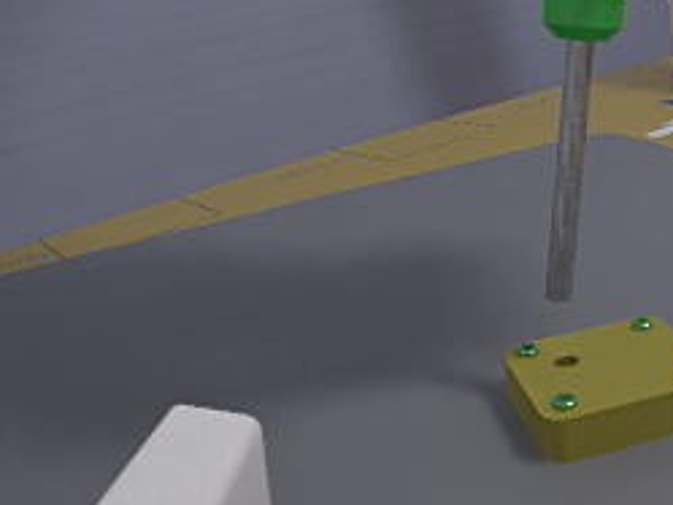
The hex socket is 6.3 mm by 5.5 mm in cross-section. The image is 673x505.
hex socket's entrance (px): [565, 360]
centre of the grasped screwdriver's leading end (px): [558, 299]
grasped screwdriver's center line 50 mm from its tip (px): [578, 67]
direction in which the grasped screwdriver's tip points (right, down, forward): [-0.08, 0.97, 0.23]
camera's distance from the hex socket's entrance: 20.6 cm
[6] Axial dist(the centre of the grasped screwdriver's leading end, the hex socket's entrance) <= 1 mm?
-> no
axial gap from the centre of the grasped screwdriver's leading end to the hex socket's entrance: 13.7 mm
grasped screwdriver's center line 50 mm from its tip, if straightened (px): [533, 69]
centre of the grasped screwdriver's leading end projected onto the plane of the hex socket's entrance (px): [564, 355]
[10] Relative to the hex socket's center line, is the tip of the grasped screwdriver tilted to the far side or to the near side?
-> near side
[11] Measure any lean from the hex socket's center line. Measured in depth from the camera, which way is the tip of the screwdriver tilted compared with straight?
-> Toward the camera
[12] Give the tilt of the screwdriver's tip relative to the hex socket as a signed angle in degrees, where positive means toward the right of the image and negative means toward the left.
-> -11°
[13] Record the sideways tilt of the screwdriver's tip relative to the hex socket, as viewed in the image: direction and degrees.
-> Left, 11°
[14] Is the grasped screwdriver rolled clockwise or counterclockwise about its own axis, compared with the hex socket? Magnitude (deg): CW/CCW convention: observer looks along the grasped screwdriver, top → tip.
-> Unclear from this view: probably between 27° clockwise and 20° counterclockwise. A closer look or another angle would help.
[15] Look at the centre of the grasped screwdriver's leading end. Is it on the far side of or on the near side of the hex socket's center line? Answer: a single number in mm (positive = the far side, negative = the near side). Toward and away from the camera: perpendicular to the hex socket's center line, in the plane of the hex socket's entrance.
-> 2.5
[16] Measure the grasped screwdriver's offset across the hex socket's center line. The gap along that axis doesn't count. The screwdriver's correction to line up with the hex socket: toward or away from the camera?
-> Toward
